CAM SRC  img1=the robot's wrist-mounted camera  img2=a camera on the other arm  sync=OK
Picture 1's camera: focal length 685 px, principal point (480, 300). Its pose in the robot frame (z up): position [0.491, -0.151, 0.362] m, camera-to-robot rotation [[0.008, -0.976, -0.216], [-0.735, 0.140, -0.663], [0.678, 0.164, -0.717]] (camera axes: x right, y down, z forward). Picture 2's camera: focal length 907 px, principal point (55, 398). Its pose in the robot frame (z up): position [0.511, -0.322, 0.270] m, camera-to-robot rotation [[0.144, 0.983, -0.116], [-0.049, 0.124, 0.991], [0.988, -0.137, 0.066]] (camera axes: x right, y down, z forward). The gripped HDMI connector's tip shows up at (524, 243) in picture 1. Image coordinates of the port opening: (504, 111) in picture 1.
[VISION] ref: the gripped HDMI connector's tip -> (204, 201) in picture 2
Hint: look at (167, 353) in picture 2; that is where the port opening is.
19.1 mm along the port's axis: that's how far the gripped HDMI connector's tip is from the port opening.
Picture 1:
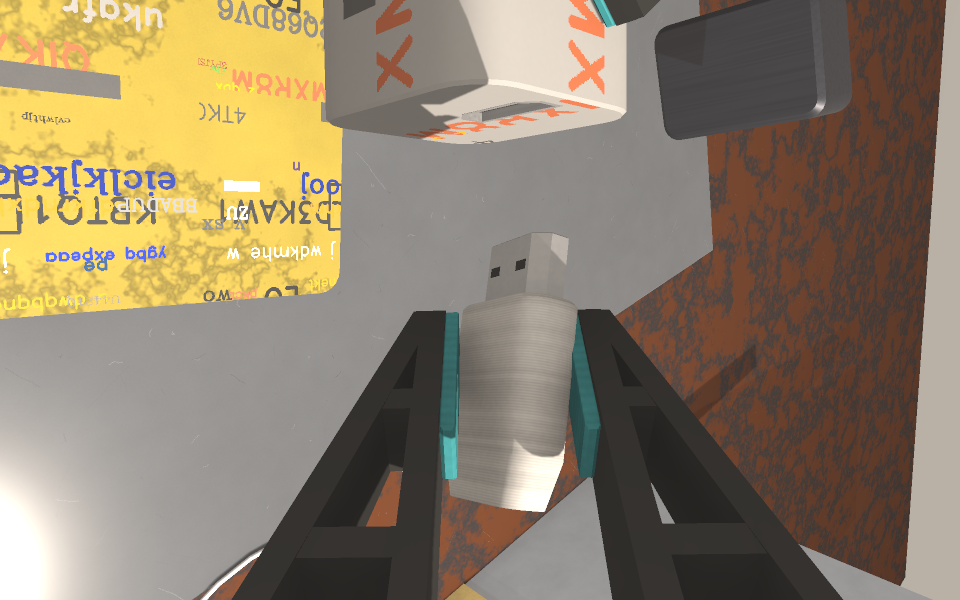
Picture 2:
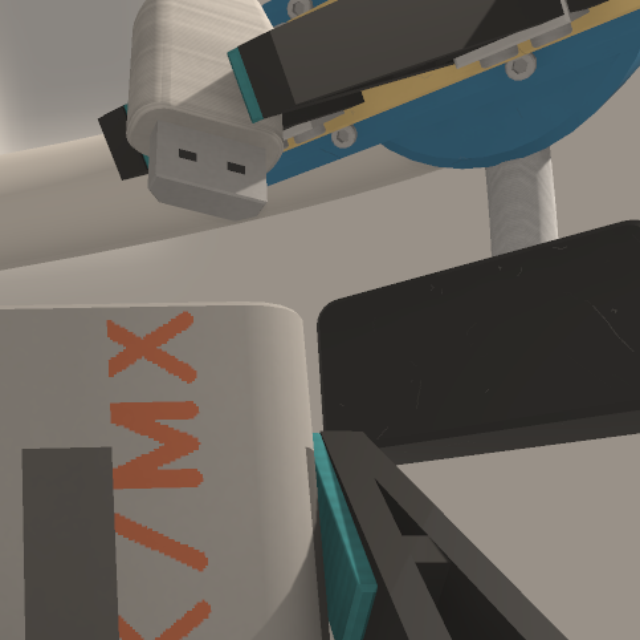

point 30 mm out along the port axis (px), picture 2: (154, 108)
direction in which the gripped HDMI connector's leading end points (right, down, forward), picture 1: [0.12, -0.97, 0.22]
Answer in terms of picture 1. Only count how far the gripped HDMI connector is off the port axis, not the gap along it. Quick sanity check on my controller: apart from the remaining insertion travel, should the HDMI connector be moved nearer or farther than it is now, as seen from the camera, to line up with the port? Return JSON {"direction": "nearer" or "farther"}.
{"direction": "farther"}
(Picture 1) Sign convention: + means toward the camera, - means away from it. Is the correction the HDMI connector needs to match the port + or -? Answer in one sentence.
The correction is -.
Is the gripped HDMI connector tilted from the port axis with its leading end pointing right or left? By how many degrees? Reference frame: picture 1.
7° right
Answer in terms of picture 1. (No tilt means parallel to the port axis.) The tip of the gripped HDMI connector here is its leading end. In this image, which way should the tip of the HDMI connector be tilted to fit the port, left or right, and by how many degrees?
Left, 7 degrees
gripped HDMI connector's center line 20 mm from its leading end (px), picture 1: (508, 386)
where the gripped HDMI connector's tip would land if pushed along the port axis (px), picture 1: (523, 103)
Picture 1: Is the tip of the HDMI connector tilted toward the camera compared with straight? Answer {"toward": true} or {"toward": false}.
{"toward": false}
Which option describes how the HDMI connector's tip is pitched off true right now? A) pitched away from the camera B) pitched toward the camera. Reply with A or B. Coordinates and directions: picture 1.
A
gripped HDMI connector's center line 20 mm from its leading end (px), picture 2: (205, 83)
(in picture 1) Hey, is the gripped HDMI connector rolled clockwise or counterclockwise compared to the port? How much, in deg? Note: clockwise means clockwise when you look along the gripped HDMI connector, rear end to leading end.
13° counterclockwise
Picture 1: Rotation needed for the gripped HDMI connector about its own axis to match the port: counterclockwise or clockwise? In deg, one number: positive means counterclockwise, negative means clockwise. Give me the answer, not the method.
-13
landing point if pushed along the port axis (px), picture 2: (214, 357)
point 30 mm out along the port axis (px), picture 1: (505, 318)
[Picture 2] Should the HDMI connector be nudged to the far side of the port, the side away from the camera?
No
